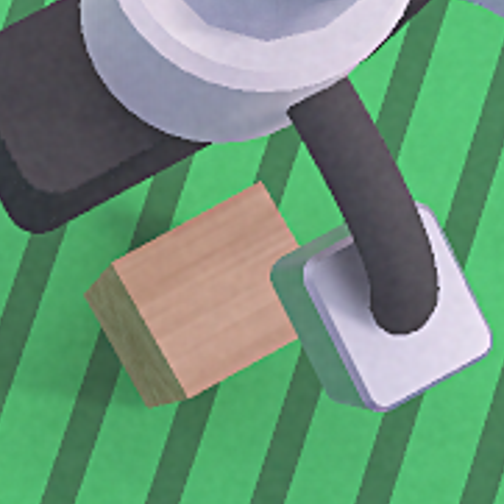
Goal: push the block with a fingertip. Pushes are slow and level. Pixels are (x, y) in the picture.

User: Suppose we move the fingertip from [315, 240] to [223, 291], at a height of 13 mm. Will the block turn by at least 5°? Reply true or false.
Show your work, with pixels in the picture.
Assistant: In the picture, it goes mostly left.
The center of mass is at [199, 304]. Projected to the push's height, it's at [185, 312].
The push's line passes through the center of mass.
Pushing left, through the center of mass, slides it with almost no turn.
Answer: false
